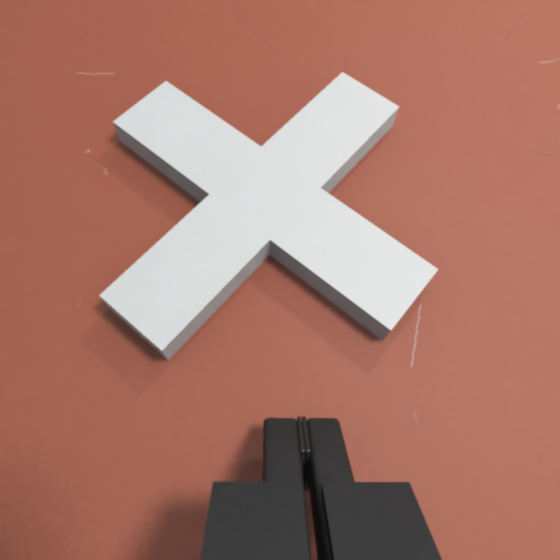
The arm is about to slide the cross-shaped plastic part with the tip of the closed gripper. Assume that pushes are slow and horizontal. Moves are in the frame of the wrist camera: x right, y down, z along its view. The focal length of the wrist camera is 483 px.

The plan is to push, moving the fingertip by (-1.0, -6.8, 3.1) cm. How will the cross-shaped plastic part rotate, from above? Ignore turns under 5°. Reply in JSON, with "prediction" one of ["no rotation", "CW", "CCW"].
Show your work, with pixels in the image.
The push goes from (300, 435) to (268, 217).
In the image, it goes mostly up.
The center of mass is at (265, 199).
The push's line passes through the center of mass.
Pushing up, through the center of mass, slides it with almost no turn.
Answer: {"prediction": "no rotation"}
